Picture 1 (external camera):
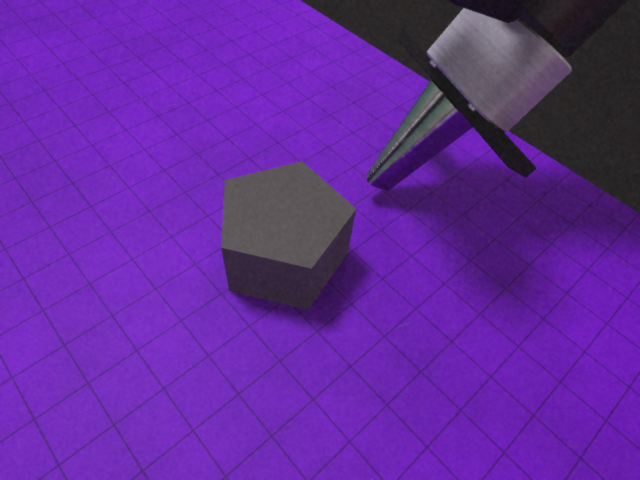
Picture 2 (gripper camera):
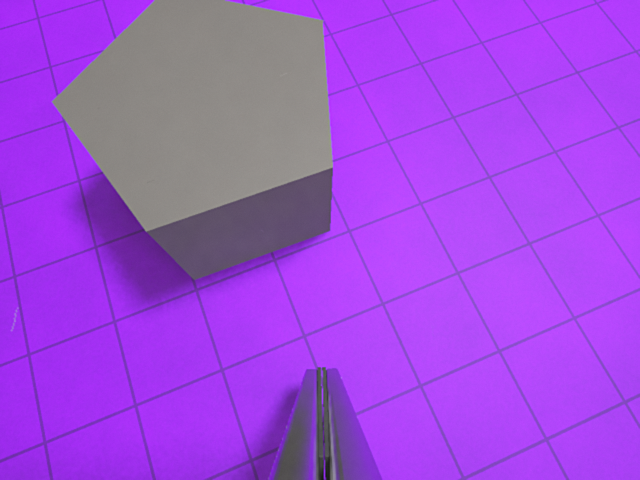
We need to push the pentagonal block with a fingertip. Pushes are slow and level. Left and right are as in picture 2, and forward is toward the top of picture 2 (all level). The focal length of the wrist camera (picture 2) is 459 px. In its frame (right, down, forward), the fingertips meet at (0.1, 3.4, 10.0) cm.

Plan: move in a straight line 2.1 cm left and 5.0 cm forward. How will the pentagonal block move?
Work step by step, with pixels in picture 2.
The push goes from (322, 398) to (240, 190).
In picture 2, it goes mostly up.
The center of mass is at (221, 139). Projected to the push's height, it's at (228, 158).
The push's line passes through the center of mass.
Pushing up, through the center of mass, slides it with almost no turn.
Answer: It slides along with almost no turn.

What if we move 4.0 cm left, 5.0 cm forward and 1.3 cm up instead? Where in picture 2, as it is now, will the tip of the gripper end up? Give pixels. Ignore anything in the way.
(146, 165)
